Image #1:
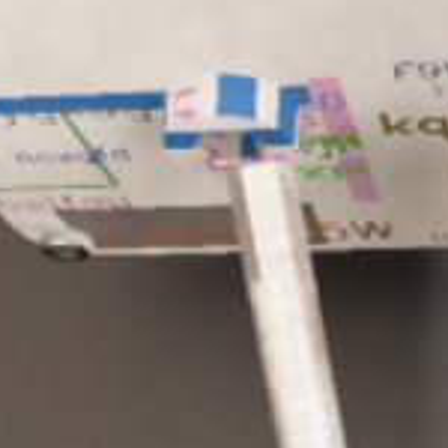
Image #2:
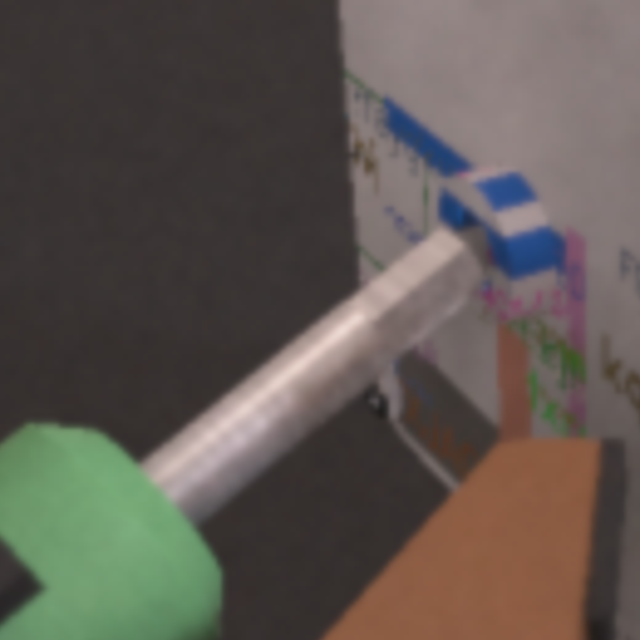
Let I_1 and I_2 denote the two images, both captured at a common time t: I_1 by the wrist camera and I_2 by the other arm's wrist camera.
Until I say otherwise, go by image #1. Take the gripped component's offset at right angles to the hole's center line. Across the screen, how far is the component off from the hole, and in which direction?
3 mm to the right
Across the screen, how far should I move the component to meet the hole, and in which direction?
3 mm to the left
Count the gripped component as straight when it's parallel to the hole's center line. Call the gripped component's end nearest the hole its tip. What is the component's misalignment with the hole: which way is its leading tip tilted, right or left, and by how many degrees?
Left, 14 degrees
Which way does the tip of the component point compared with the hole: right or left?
Left
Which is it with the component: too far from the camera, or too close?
Too close to the camera, 2 mm.
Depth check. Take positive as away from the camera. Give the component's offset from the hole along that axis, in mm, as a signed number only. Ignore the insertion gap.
-2
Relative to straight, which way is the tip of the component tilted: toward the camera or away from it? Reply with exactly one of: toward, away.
toward
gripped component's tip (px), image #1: (258, 165)
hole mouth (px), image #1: (230, 148)
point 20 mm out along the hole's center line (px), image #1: (221, 361)
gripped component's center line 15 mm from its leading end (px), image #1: (290, 334)
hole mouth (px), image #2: (474, 250)
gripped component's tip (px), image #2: (464, 256)
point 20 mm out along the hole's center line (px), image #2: (236, 317)
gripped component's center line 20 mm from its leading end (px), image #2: (264, 418)
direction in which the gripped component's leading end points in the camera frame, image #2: [0.67, -0.62, 0.42]
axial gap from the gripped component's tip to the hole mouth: 2 mm
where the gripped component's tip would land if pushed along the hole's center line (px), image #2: (492, 248)
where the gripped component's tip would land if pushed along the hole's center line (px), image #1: (259, 138)
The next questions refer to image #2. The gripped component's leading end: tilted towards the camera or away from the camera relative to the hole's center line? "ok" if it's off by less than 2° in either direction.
towards
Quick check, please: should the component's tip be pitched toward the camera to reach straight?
No
